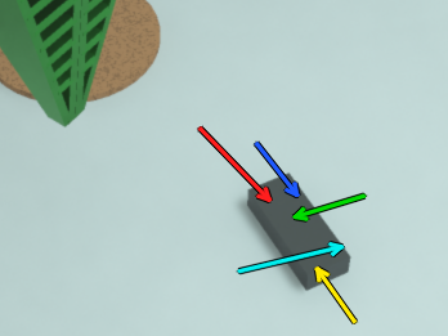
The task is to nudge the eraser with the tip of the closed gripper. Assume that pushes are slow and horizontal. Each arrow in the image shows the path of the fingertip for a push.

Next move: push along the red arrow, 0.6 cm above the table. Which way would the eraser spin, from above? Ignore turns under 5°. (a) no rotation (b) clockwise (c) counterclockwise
a
